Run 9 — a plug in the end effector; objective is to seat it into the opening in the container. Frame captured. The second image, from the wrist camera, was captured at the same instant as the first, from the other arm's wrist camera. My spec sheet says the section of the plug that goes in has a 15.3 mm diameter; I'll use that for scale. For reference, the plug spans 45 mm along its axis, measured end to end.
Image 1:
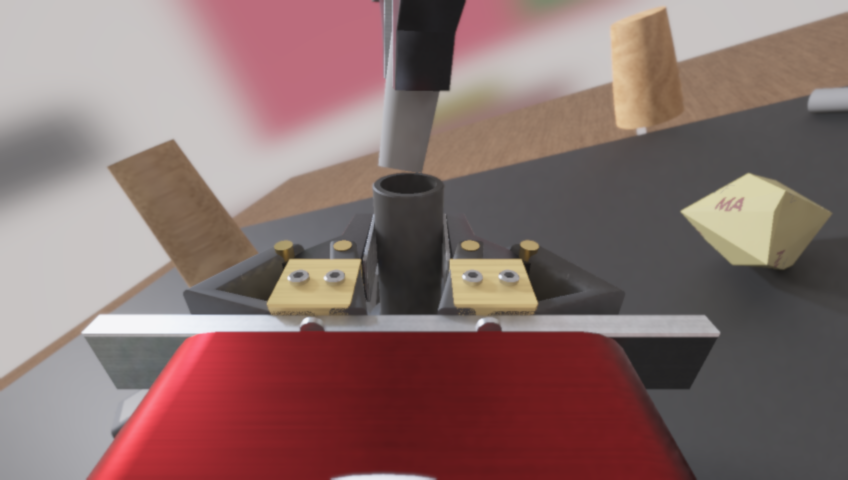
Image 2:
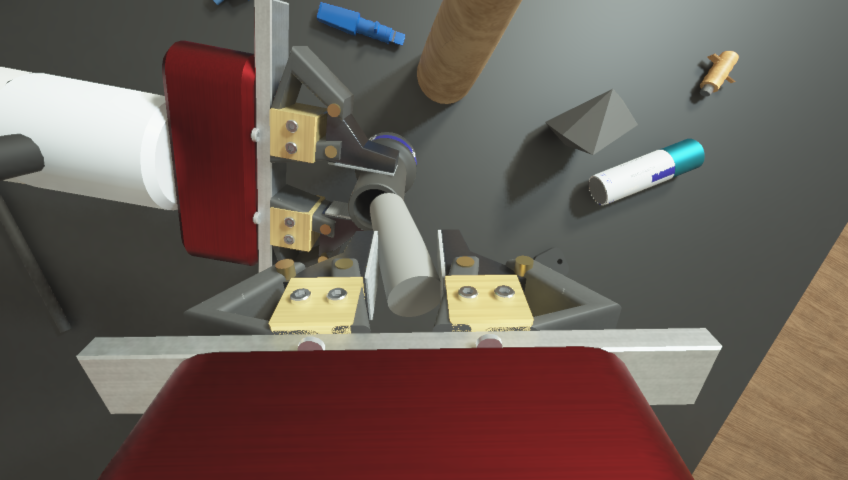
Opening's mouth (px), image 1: (408, 183)
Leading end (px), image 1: (400, 168)
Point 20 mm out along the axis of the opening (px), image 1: (407, 110)
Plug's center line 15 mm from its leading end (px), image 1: (408, 116)
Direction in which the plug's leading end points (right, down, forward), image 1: [-0.17, 0.96, 0.21]
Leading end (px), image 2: (387, 208)
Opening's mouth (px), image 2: (375, 209)
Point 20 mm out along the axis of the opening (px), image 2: (369, 232)
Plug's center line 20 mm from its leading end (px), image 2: (398, 242)
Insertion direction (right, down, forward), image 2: [-0.01, -0.45, 0.89]
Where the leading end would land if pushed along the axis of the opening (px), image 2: (387, 205)
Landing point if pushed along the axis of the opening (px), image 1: (400, 178)
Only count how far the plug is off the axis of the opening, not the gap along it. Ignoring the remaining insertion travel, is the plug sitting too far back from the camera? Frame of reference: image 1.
Yes.
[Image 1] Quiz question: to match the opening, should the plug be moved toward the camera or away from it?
Toward it
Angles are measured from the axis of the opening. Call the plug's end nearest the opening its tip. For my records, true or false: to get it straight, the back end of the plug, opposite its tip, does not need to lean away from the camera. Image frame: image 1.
True
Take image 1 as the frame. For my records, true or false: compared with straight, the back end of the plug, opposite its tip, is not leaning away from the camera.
False
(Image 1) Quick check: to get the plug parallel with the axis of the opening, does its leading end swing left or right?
Right
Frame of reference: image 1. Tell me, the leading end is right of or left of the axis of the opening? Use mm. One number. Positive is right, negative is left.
-2.2
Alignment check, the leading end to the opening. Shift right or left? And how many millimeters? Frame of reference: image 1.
2.2 mm right
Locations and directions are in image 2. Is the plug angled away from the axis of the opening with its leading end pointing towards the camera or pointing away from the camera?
Towards
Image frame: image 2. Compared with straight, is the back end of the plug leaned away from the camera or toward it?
Away from the camera
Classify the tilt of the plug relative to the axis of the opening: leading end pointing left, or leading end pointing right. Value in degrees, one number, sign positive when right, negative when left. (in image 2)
-17
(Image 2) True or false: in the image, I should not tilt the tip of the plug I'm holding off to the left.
True
